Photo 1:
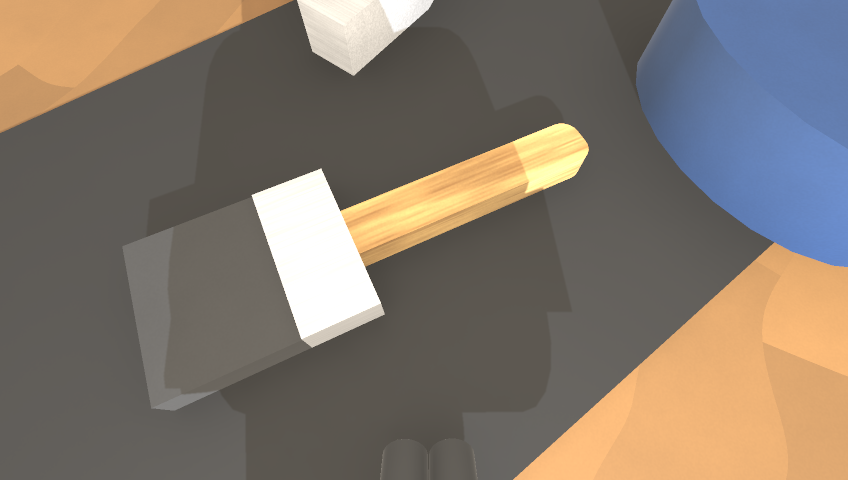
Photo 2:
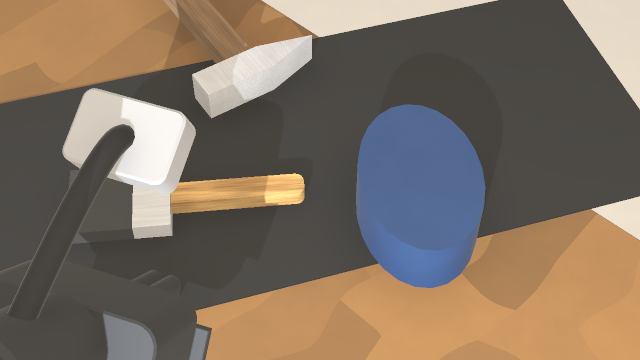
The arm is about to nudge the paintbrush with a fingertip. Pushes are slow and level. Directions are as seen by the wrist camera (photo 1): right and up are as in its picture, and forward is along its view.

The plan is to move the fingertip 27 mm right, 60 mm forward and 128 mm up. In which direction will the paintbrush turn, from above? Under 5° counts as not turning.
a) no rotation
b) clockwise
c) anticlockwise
c

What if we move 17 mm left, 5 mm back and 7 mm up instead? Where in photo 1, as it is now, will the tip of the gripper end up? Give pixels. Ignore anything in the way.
(363, 444)

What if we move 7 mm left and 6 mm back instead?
(403, 473)

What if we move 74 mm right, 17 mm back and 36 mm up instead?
(743, 347)
